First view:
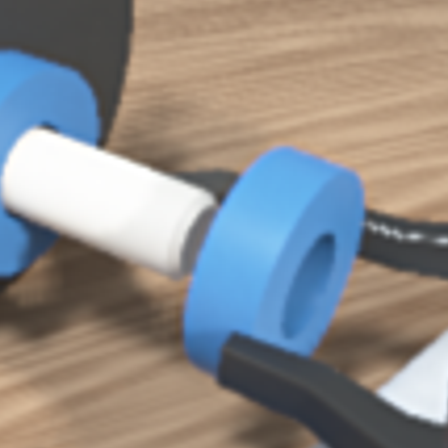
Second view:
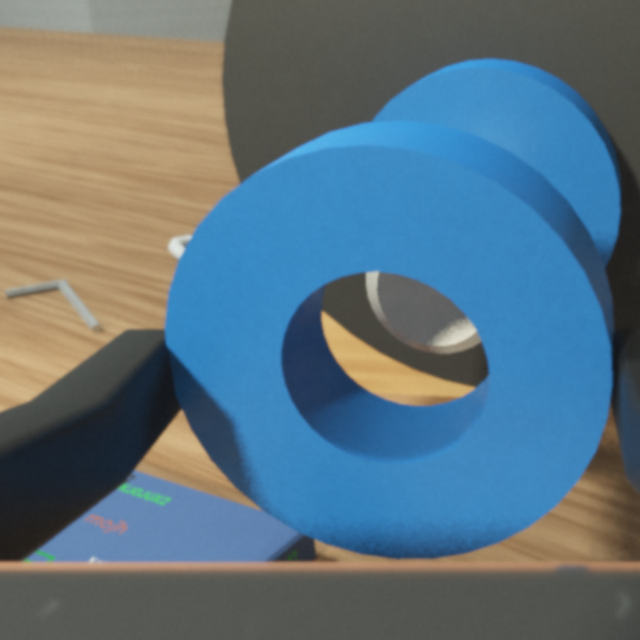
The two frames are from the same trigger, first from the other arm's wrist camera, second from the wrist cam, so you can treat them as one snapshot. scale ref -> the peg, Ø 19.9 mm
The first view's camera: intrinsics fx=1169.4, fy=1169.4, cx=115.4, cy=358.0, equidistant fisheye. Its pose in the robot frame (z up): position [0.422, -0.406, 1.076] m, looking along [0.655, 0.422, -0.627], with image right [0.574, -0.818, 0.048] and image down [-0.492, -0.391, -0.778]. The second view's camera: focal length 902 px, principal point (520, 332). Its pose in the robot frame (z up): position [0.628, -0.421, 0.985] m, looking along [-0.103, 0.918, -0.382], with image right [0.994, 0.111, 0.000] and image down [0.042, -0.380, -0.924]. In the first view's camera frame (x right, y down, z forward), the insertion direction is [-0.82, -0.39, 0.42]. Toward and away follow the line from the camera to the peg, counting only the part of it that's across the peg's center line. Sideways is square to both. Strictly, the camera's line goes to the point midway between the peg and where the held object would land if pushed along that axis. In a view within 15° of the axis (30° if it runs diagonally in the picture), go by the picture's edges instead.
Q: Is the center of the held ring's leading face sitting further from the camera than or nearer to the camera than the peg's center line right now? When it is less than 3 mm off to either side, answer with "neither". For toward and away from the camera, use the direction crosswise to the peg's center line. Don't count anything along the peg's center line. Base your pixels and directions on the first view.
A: neither
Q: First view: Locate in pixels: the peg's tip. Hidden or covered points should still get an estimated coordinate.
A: (200, 240)
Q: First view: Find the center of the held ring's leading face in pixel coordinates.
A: (247, 259)
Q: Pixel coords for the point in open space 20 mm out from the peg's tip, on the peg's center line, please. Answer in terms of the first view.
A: (283, 275)
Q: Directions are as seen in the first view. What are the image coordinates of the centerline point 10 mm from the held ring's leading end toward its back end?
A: (290, 277)
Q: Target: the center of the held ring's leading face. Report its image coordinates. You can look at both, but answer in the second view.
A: (412, 322)
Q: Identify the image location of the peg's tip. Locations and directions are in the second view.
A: (433, 292)
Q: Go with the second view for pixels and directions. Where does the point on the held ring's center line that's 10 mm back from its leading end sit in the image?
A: (394, 355)
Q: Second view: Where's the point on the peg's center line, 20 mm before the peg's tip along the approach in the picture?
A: (399, 351)
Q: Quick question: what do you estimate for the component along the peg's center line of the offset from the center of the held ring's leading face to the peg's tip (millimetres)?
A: 11.6 mm
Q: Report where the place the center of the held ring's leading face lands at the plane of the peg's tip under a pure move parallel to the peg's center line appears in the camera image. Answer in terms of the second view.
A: (431, 290)
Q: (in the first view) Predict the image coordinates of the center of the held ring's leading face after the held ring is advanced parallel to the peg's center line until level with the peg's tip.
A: (199, 240)
